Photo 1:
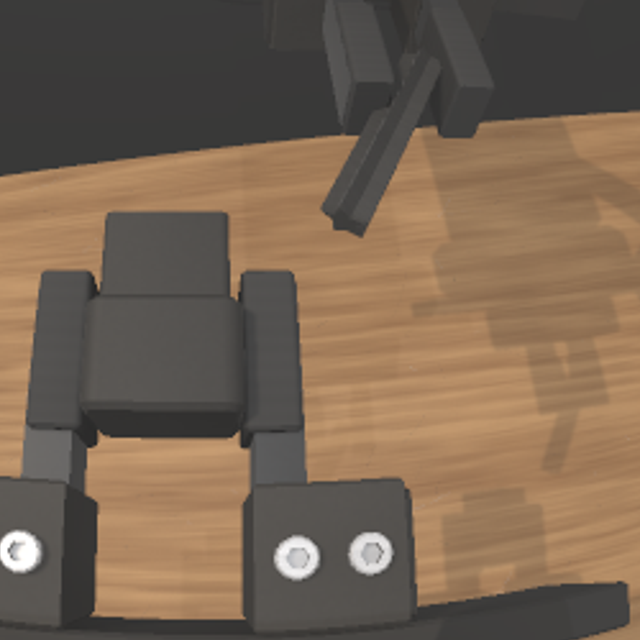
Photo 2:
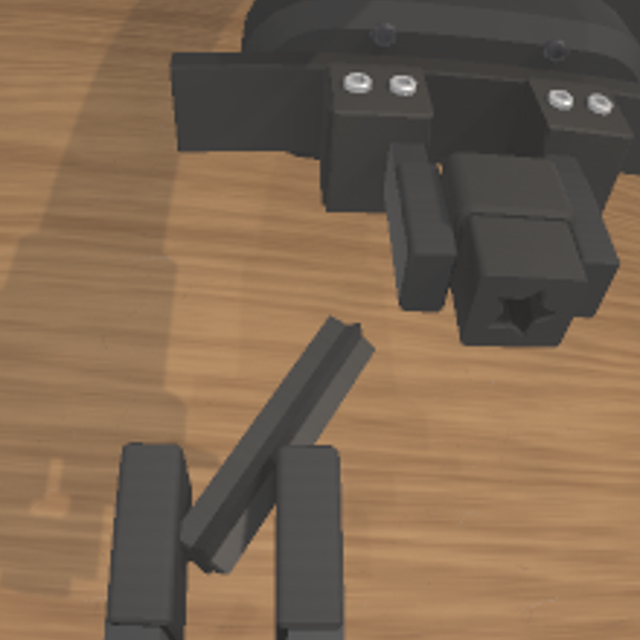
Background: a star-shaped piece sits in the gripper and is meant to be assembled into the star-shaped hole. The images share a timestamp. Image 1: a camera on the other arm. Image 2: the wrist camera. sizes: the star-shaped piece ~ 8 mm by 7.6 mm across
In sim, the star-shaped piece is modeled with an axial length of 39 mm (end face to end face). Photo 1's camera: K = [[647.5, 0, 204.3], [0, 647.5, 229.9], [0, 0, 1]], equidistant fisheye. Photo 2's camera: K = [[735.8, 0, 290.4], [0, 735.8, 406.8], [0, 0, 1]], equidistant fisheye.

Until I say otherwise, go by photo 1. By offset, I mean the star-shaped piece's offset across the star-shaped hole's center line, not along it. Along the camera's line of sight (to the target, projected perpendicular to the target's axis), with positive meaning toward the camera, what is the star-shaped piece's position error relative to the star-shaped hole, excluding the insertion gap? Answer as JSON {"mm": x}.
{"mm": -3.7}

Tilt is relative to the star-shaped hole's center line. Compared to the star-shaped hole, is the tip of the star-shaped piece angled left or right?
Left.

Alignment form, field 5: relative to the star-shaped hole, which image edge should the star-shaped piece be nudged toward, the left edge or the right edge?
Left edge

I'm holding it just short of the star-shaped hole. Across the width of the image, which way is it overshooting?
To the right.

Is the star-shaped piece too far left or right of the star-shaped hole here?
right
